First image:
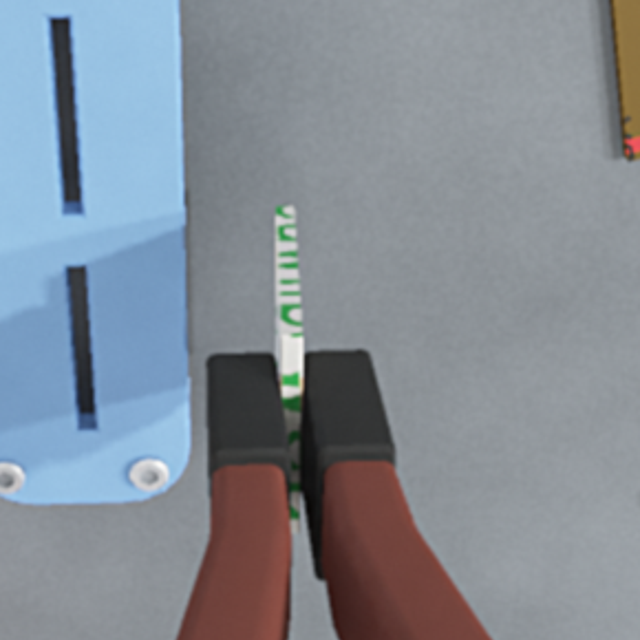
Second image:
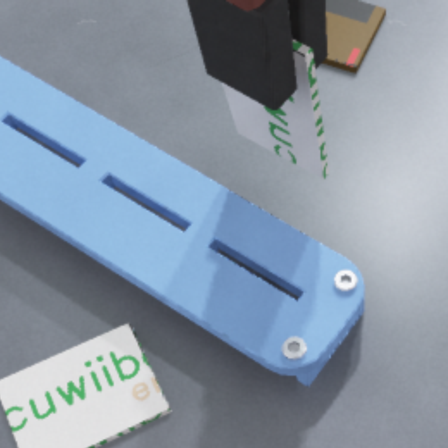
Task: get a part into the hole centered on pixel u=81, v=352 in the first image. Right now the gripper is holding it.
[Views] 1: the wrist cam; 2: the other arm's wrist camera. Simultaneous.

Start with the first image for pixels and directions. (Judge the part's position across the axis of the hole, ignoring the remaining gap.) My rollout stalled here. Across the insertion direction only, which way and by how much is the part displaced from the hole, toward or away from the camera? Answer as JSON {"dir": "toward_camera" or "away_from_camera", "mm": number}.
{"dir": "toward_camera", "mm": 11}
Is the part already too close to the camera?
Yes
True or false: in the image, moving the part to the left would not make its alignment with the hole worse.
True
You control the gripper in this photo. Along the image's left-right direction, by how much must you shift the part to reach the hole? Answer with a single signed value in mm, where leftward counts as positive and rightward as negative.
+25 mm
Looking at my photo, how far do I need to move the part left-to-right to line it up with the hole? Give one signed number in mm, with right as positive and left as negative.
-25 mm
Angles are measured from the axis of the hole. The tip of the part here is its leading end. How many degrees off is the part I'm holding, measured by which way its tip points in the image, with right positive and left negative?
2°
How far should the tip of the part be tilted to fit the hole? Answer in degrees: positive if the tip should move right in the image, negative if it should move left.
-2°
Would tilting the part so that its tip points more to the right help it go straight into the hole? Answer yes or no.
no
